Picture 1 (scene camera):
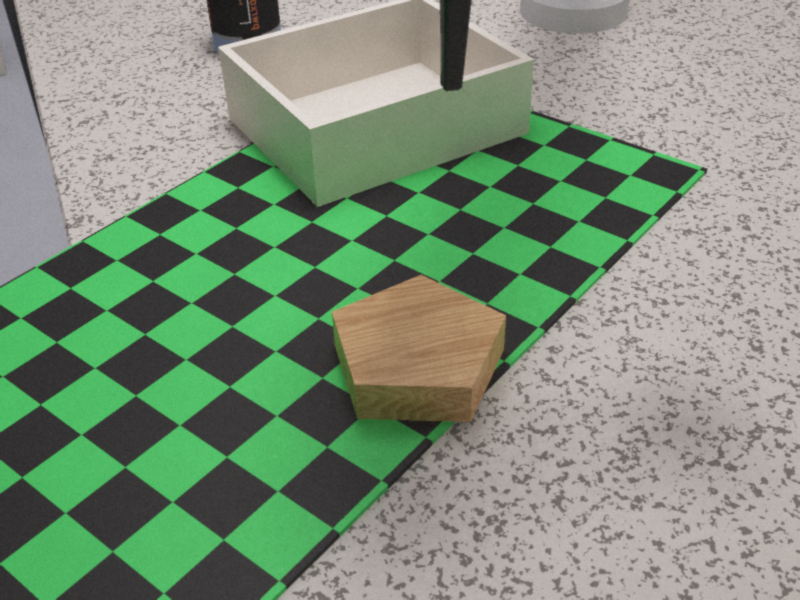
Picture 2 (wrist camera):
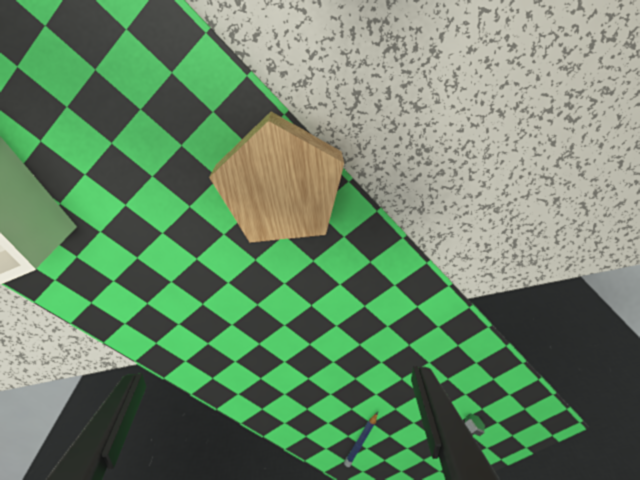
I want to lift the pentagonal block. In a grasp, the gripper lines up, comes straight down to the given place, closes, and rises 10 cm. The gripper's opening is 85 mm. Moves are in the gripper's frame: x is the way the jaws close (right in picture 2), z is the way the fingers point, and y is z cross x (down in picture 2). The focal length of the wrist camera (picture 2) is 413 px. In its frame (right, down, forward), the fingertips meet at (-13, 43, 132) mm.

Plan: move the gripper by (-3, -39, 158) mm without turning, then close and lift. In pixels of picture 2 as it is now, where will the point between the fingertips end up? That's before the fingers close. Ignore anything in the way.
(285, 119)

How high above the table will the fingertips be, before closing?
16 mm

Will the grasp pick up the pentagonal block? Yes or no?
No
